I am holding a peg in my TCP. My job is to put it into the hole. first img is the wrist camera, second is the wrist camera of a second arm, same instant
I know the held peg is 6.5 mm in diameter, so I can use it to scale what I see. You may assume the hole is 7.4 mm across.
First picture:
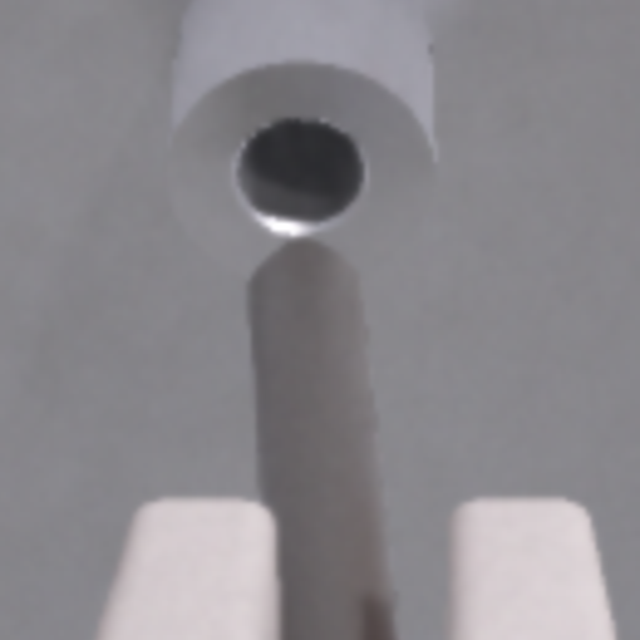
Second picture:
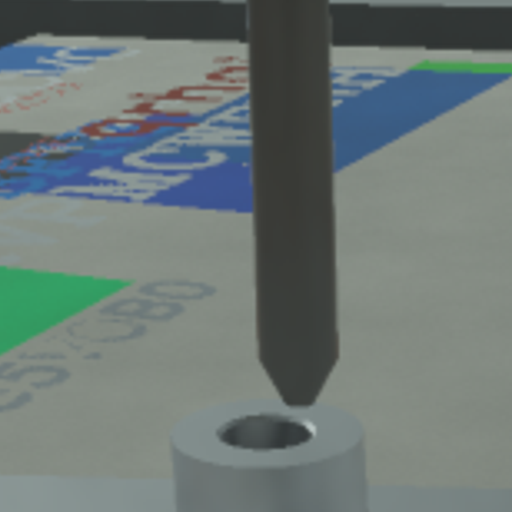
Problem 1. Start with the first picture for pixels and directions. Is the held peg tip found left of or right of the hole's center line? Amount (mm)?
0.2 mm right
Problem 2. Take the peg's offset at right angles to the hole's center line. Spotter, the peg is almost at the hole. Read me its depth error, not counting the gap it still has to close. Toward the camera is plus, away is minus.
-3.3 mm
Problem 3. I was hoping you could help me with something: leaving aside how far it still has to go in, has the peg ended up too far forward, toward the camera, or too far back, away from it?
back
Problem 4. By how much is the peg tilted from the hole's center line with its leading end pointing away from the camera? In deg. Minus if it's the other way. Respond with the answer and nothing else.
0
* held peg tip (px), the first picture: (301, 252)
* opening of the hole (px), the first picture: (300, 176)
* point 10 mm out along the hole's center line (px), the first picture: (297, 276)
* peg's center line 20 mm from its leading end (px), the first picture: (320, 470)
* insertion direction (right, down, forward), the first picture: [-0.05, -0.49, 0.87]
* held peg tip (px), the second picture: (299, 403)
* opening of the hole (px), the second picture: (266, 431)
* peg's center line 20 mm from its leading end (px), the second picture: (292, 160)
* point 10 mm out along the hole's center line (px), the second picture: (258, 315)
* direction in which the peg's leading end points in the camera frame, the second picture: [0.06, 0.99, 0.15]
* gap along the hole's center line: 3.0 mm
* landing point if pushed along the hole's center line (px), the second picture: (301, 438)
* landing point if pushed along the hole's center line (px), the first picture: (302, 222)
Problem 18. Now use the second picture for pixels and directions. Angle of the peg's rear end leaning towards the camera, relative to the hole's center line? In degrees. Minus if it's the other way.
-3
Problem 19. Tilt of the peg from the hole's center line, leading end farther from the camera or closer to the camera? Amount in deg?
3° closer
